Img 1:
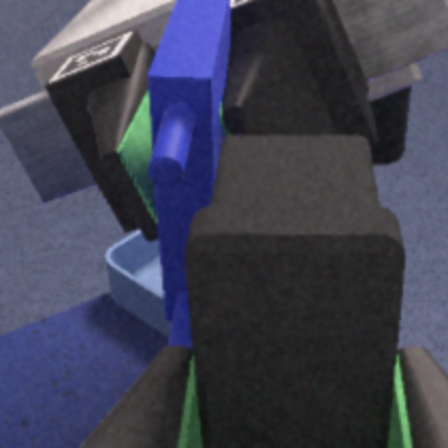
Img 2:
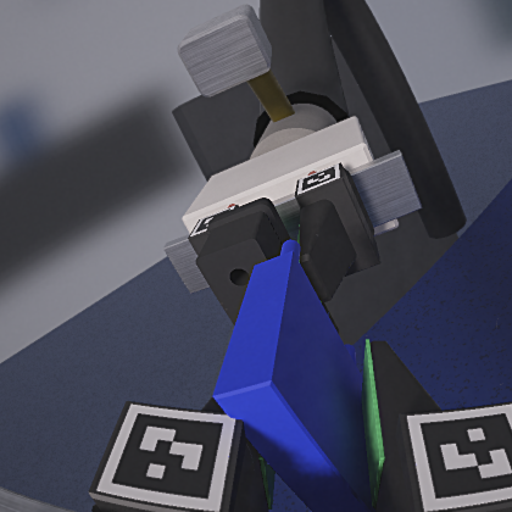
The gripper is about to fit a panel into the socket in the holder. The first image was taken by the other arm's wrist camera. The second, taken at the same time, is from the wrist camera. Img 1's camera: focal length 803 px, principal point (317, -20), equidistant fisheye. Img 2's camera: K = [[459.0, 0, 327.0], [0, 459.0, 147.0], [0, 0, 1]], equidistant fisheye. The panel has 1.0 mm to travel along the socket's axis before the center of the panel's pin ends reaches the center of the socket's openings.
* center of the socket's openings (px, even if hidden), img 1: (294, 306)
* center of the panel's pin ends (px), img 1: (172, 280)
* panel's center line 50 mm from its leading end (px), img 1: (206, 106)
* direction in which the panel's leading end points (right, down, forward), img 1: [0.03, 0.31, -0.95]
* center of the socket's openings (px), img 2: (269, 327)
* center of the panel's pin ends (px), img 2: (320, 301)
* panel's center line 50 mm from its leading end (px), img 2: (315, 461)
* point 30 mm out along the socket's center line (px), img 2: (255, 411)
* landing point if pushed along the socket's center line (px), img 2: (320, 299)
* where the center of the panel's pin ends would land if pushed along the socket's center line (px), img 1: (171, 285)

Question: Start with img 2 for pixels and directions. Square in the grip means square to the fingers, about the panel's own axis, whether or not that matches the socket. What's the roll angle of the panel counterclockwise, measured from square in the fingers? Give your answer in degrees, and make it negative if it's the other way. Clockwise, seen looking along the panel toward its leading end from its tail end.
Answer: 25

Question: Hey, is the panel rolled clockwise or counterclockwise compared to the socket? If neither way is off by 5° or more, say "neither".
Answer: neither

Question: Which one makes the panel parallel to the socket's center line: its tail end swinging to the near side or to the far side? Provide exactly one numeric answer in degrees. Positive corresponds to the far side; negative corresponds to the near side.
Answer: 3

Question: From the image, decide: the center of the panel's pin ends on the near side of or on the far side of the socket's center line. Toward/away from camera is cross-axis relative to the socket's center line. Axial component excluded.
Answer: near side

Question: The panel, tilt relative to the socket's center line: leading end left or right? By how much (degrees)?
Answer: right, 1°

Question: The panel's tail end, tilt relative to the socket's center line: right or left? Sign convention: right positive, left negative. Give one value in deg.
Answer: -1

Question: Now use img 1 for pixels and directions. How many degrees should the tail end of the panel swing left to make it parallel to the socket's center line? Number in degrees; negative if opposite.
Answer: -1
